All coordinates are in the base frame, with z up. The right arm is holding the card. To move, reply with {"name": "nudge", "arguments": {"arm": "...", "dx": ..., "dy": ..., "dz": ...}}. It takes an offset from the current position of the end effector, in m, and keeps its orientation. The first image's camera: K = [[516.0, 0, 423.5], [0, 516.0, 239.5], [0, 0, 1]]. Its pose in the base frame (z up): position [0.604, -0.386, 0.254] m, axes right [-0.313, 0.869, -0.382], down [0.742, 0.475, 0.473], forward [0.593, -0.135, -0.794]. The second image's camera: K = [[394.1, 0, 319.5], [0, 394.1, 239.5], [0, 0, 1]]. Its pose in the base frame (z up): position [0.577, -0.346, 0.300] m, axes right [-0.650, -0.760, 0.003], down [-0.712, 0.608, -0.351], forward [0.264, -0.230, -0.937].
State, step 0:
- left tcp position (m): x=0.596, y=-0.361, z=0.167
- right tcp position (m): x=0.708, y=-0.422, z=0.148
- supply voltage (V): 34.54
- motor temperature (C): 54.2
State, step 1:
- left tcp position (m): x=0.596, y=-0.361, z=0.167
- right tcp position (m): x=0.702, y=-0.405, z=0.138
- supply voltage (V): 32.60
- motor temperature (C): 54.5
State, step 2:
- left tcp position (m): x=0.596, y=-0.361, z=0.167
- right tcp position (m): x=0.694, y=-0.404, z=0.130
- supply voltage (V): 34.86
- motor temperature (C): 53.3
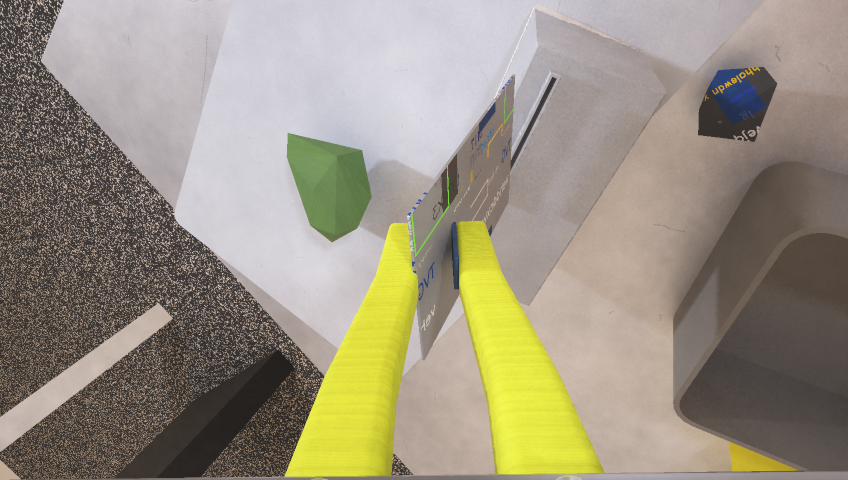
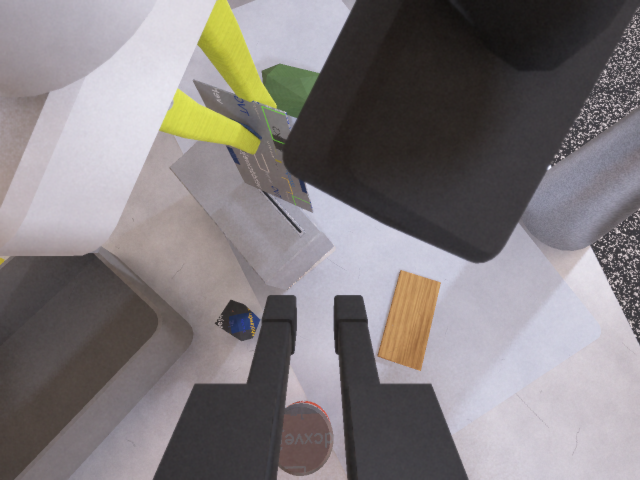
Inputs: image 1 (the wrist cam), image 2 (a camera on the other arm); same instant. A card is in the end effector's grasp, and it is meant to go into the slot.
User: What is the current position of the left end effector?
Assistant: x=0.596, y=-0.361, z=0.167

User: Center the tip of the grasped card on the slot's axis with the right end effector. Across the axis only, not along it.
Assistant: {"name": "nudge", "arguments": {"arm": "right", "dx": 0.000, "dy": 0.004, "dz": -0.001}}
